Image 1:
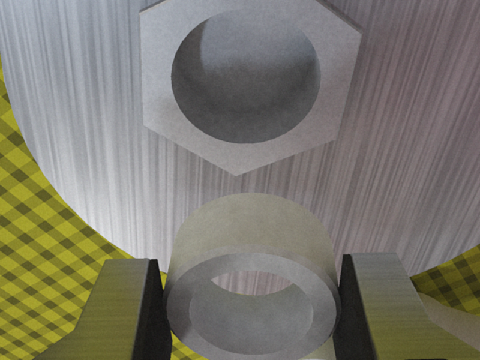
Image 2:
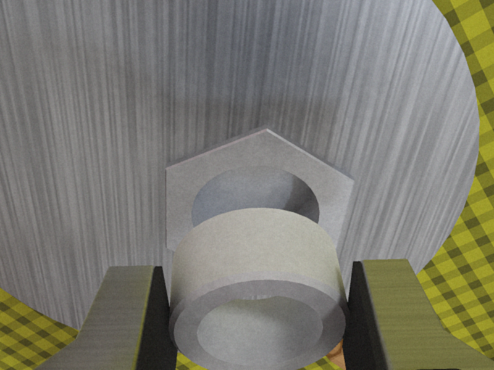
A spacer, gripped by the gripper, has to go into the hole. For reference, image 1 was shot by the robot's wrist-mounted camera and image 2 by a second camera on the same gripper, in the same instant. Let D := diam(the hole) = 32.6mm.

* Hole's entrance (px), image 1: (245,82)
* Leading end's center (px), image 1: (252,257)
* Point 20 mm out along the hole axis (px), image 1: (247,132)
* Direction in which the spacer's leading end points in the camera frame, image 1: [0.04, -0.57, 0.82]
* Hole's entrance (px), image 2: (255,216)
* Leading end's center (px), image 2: (254,265)
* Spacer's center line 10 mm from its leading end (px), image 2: (258,311)
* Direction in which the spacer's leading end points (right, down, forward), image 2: [-0.05, -0.67, 0.74]
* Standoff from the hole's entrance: 34.3 mm
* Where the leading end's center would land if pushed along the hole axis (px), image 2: (252,157)
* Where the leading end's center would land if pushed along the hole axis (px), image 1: (249,151)
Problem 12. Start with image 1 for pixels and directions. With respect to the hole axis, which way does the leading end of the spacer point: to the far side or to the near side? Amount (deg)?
Far side, 4°
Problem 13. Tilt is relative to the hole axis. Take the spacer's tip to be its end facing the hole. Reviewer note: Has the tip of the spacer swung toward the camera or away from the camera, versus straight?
The tip has swung 4° away from the camera.
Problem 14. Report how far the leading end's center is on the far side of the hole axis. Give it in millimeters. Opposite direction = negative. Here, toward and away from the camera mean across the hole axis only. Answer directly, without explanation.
18.6
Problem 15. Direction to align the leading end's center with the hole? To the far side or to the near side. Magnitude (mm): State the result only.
Near side, 18.6 mm
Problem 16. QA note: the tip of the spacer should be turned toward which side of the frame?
Left
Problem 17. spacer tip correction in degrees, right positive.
-3
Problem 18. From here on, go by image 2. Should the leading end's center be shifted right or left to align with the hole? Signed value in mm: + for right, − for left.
0.4
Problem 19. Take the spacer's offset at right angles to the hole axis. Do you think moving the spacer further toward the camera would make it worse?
Yes
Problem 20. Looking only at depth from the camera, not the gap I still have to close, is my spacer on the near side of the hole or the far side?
It's on the near side.
